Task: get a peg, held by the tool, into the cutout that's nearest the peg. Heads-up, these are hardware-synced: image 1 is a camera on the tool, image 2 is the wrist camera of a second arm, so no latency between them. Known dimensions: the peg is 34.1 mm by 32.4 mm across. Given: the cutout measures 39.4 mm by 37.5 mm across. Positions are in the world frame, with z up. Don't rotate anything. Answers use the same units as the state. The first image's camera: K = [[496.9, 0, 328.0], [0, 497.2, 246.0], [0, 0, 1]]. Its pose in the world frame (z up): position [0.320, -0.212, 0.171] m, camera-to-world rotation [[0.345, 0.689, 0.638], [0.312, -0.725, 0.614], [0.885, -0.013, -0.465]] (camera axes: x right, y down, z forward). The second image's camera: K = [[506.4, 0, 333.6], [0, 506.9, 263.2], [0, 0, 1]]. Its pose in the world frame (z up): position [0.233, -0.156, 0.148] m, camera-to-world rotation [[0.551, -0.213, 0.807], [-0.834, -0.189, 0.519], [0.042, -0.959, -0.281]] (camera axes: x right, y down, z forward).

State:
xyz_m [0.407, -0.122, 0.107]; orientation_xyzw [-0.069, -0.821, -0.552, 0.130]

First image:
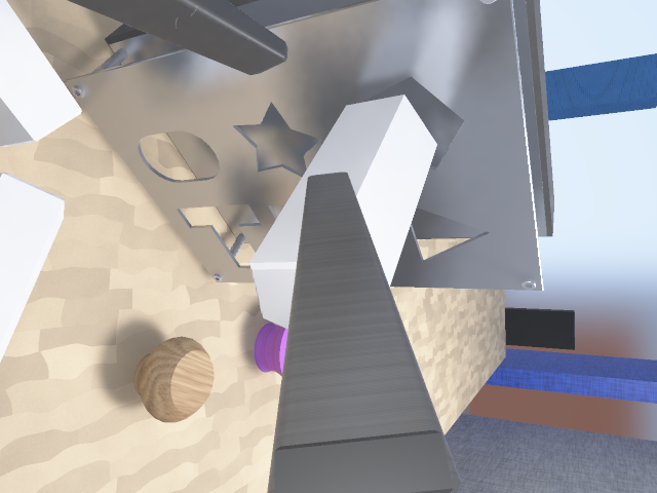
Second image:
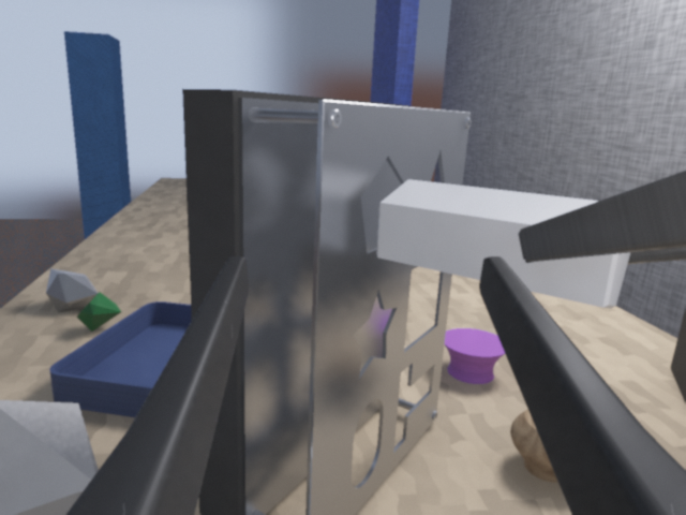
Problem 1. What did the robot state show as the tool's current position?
[0.407, -0.122, 0.107]

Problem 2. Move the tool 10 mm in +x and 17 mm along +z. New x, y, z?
[0.417, -0.122, 0.124]

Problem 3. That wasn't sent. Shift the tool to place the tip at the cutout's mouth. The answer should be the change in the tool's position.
[0.003, 0.007, 0.005]
